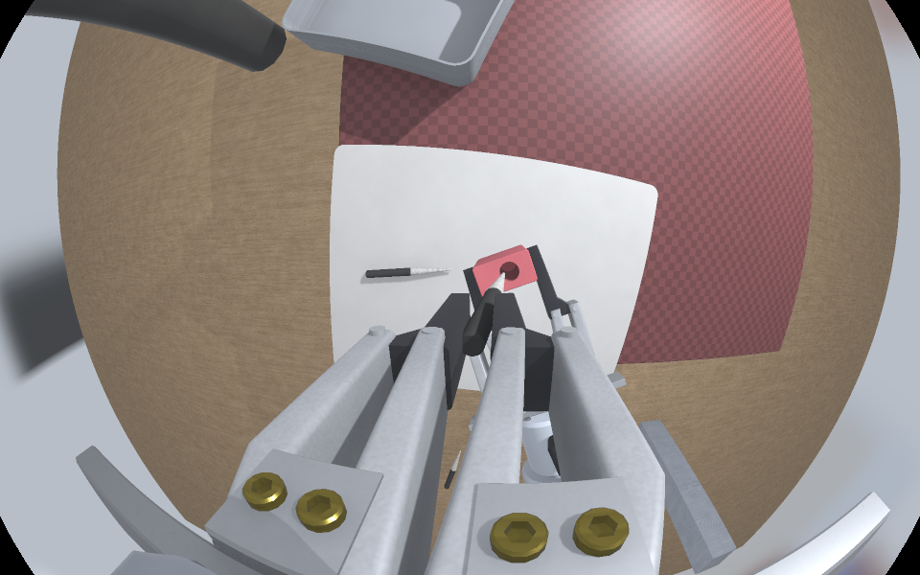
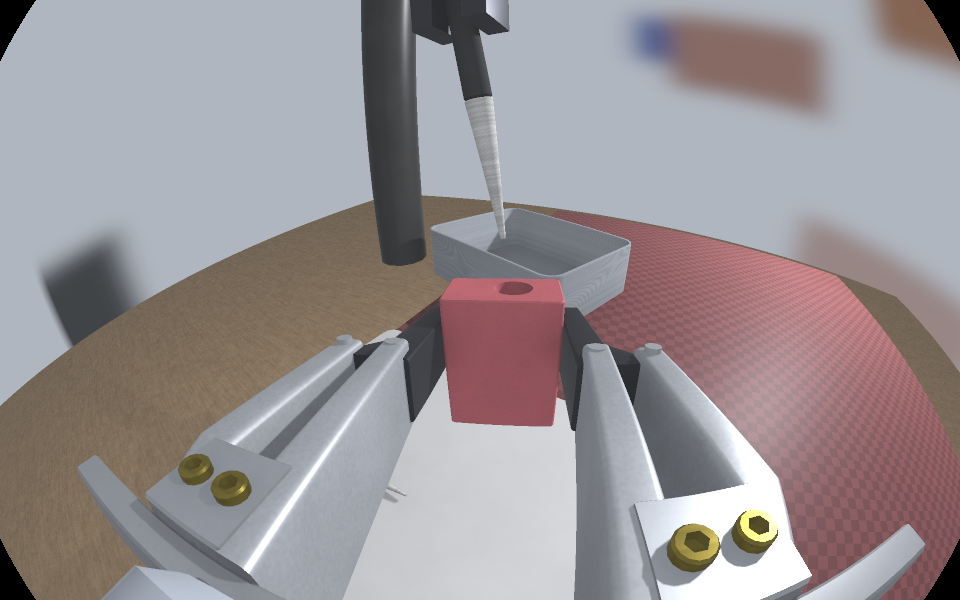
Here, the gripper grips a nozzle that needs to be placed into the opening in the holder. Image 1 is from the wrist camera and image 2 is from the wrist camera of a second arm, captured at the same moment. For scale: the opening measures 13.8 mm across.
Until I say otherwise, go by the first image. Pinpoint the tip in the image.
(503, 273)

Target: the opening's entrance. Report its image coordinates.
(509, 271)

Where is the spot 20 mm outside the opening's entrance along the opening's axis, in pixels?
(510, 276)

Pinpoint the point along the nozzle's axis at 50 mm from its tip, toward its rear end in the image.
(492, 297)

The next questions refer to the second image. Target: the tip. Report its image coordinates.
(503, 238)

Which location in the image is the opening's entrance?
(513, 287)

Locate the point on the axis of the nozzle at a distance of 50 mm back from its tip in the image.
(477, 94)

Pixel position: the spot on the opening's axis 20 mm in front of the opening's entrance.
(513, 231)

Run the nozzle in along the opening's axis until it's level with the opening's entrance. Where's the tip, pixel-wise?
(503, 285)

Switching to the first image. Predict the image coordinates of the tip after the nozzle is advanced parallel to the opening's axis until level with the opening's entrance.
(503, 270)

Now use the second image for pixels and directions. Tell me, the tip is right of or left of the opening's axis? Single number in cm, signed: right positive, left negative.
-0.3

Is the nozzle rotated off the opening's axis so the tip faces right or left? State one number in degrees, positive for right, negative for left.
8

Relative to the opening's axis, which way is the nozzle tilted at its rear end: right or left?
Left

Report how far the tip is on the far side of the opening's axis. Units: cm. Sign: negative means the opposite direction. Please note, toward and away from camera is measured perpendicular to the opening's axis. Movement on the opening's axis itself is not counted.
0.3

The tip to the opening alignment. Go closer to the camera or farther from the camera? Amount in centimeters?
Closer, 0.3 cm

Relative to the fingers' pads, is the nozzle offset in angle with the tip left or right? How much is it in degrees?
Right, 7 degrees

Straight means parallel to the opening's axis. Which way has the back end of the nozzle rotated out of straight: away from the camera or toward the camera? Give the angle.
Toward the camera, 2°

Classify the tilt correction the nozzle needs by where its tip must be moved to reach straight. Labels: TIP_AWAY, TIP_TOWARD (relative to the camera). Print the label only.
TIP_TOWARD

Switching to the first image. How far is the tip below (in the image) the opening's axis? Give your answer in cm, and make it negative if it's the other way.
-0.1
